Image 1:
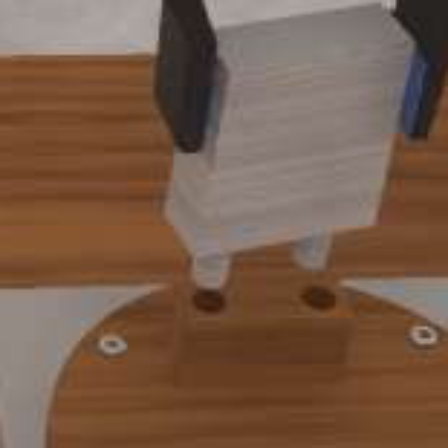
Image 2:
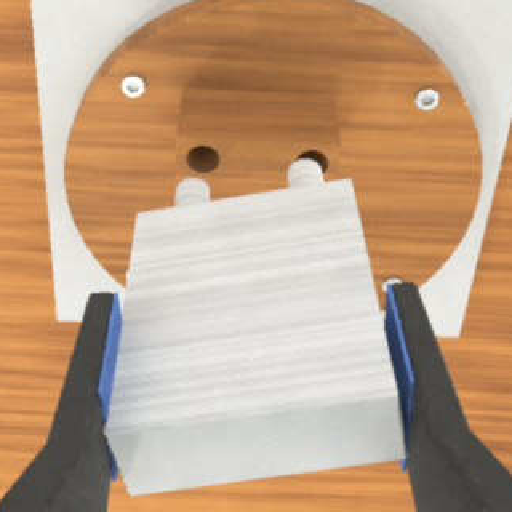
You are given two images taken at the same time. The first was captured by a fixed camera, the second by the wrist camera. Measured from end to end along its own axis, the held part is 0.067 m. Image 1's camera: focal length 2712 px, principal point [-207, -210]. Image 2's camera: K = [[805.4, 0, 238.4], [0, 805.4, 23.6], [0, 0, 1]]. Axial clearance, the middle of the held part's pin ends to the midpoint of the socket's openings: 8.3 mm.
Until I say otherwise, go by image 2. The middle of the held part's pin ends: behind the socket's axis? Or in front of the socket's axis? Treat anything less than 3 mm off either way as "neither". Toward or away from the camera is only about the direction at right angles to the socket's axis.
neither

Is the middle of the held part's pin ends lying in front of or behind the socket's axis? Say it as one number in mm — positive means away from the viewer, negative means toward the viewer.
-1

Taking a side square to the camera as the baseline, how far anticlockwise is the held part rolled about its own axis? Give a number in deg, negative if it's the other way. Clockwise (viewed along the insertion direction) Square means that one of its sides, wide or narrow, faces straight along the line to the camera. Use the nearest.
+9.1

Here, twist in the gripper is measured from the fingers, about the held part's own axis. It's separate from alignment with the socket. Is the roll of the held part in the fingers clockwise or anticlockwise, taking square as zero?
Anticlockwise

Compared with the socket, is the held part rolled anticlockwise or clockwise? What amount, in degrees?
Anticlockwise, 13.7°

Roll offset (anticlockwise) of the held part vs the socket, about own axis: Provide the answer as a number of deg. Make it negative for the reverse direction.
+13.7

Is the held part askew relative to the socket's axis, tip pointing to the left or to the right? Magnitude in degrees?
Left, 1.4°

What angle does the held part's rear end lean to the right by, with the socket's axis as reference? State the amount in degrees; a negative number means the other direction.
+1.4
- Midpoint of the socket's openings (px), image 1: [264, 299]
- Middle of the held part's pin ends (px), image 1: [258, 270]
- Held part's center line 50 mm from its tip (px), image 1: [294, 98]
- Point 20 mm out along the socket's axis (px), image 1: [276, 234]
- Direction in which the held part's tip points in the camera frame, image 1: [-0.07, 0.85, 0.52]
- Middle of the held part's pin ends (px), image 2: [248, 180]
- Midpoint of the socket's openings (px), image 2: [257, 161]
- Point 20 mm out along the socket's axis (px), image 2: [258, 217]
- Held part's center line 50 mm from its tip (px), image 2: [254, 357]
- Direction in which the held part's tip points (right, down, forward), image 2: [-0.01, -0.45, 0.89]
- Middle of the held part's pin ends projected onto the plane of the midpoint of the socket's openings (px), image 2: [248, 158]
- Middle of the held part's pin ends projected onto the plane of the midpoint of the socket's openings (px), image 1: [253, 297]

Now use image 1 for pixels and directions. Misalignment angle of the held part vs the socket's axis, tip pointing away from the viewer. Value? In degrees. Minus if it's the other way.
-1.2
